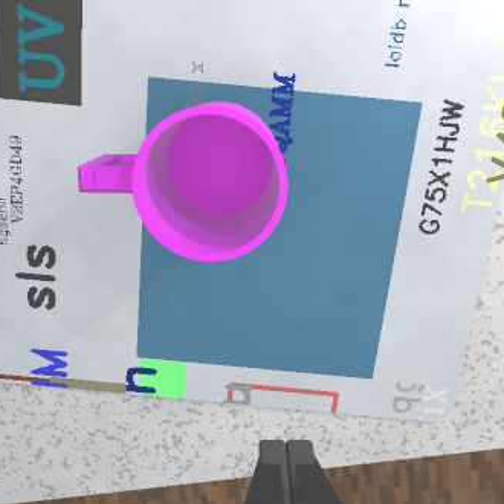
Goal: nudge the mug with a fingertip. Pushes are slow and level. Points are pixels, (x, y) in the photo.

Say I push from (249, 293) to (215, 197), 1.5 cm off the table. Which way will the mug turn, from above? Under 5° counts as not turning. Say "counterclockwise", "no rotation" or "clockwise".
no rotation
